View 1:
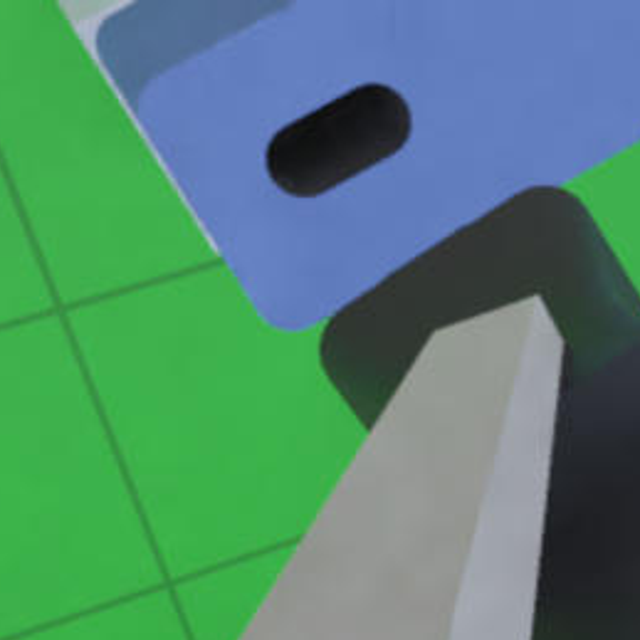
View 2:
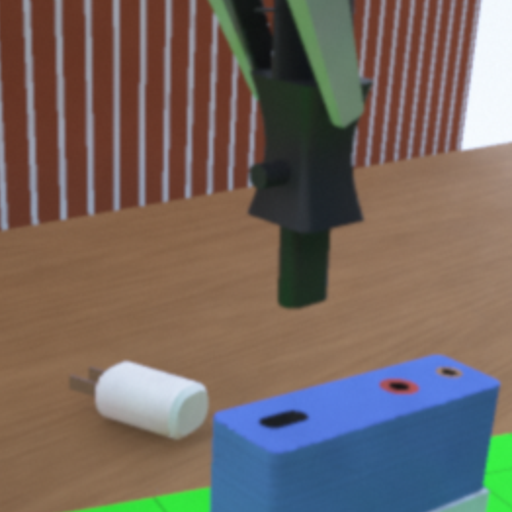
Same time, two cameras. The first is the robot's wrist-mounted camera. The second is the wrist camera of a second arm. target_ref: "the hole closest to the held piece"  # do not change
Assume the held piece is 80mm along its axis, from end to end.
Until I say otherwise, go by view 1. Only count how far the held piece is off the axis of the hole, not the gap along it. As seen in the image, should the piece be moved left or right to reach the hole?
Left

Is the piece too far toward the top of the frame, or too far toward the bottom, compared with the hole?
Too far toward the bottom

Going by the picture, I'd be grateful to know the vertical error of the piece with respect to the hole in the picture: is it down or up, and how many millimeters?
Down, 4 mm

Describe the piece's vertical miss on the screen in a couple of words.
Too far down

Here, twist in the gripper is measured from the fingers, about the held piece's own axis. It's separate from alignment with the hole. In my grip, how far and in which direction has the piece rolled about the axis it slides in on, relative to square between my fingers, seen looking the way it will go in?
5° counterclockwise

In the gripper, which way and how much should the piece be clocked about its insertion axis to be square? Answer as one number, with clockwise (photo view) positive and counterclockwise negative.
5°

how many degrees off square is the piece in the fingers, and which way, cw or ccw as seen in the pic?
5° ccw

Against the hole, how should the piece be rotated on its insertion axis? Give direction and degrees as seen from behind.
Clockwise 5°

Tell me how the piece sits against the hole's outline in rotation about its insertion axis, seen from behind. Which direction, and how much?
Counterclockwise, 5 degrees

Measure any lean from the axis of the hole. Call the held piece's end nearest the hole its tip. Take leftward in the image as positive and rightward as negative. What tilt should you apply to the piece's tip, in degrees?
2°

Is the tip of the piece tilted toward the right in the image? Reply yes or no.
yes
